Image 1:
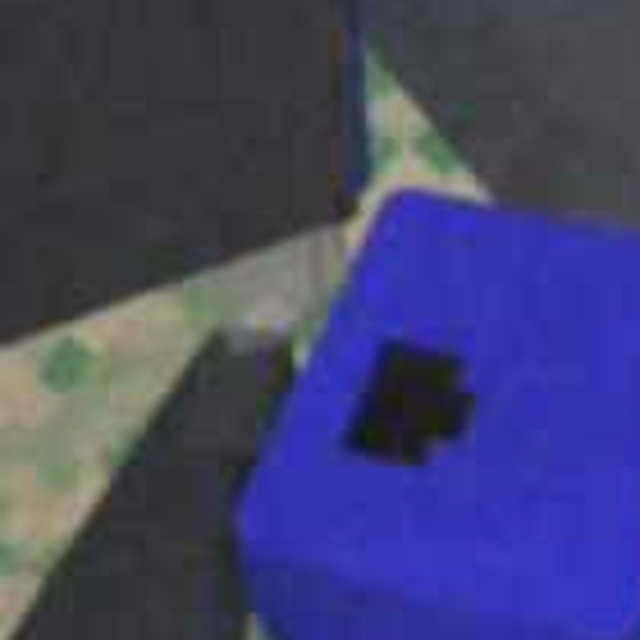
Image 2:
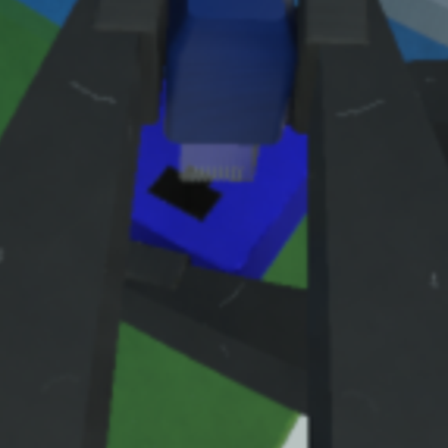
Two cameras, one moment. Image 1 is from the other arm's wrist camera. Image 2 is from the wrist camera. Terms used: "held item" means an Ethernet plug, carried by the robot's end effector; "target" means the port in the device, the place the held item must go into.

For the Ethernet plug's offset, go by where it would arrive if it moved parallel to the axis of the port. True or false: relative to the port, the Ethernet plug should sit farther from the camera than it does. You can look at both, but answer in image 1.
True
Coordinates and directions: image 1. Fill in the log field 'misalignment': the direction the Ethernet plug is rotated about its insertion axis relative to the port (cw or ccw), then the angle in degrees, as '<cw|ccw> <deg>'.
ccw 33
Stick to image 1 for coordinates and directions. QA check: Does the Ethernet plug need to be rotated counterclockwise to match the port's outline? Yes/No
No
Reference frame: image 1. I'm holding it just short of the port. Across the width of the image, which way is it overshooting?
To the left.
